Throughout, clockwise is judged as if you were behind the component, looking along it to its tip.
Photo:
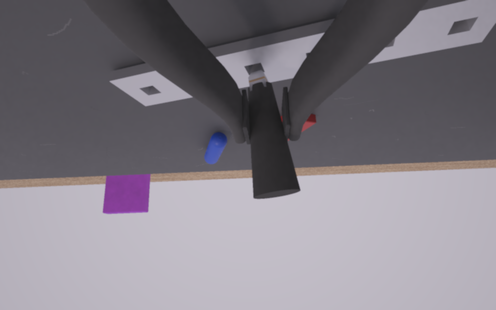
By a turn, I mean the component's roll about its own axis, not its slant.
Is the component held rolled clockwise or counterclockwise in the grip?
counterclockwise
